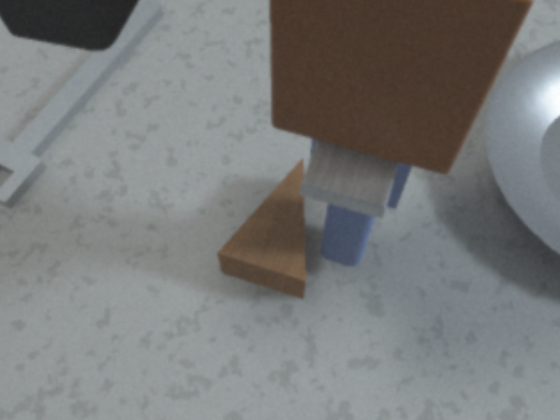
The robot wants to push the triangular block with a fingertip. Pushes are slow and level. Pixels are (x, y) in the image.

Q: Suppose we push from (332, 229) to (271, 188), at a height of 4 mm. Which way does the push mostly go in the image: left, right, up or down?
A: left

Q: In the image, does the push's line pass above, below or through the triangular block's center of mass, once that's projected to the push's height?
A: Above it

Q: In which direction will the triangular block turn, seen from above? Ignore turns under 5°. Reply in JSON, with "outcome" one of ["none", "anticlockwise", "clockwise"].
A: {"outcome": "anticlockwise"}
